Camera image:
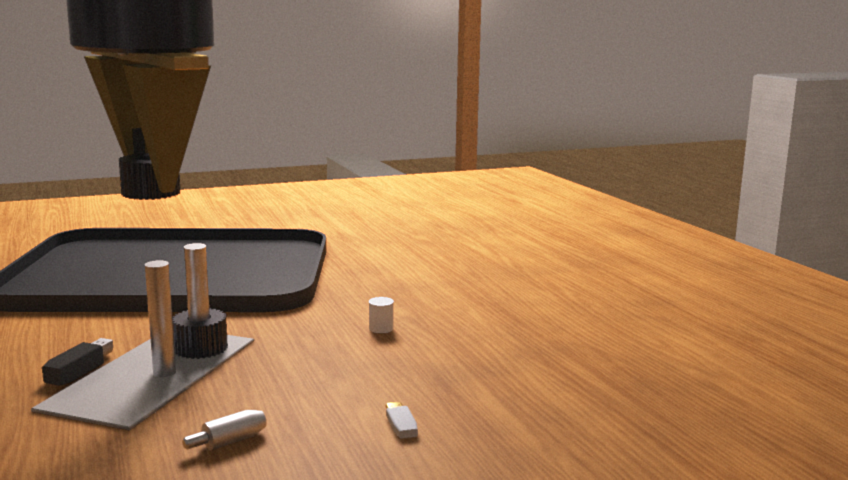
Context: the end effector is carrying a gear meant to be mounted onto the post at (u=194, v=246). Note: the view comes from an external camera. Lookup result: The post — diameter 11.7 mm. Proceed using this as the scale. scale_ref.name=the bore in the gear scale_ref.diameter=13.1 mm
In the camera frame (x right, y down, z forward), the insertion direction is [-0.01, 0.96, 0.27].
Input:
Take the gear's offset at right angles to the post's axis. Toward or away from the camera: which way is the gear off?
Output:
Toward the camera

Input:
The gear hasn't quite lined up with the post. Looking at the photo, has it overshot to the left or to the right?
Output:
It has overshot to the left.

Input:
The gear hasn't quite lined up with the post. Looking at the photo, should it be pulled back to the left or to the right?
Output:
It should be pulled back to the right.
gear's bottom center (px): (151, 193)
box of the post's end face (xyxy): [183, 243, 205, 249]
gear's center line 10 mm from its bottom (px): (150, 174)
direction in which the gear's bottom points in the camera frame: [-0.02, 0.96, 0.28]
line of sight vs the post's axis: 74 degrees
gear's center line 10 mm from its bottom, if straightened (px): (149, 174)
